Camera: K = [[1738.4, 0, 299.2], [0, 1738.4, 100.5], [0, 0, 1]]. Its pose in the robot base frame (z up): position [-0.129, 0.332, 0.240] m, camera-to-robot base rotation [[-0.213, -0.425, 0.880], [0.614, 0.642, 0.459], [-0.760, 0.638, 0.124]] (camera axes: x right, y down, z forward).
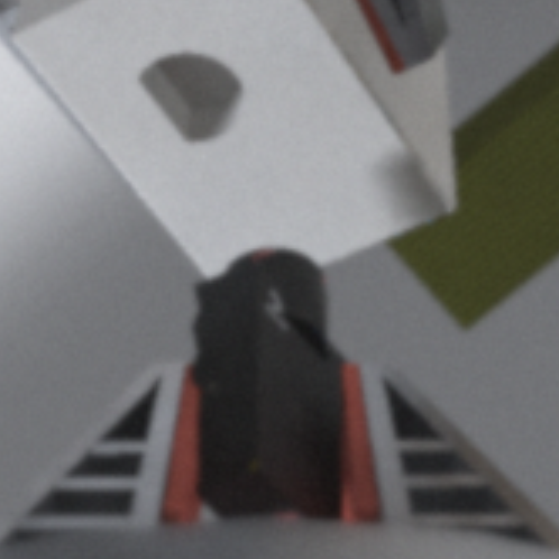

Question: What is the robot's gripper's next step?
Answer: Tilt the held component's tail end 2° left and 6° towards the camera, pivoting on its tip. Shift the held component 9.4 mm left and 13.5 mm towards the camera. Then guide it straight in.

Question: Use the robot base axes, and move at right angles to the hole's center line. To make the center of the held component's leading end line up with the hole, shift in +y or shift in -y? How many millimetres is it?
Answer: -y, 16.3 mm

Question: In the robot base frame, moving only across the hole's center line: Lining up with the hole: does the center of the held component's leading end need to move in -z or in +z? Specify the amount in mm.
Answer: -z, 2.2 mm

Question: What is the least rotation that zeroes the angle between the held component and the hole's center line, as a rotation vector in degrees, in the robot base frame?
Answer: [2, -2, 6]

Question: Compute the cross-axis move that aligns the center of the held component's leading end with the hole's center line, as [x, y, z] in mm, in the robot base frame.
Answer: [-0.7, -16.3, -2.2]
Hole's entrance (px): (189, 98)
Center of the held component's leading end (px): (273, 281)
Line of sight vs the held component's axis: 49°
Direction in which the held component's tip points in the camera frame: [-0.01, -0.68, 0.74]

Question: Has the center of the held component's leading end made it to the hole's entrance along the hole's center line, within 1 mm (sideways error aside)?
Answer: No
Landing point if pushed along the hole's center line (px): (276, 214)
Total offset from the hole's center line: 16.5 mm
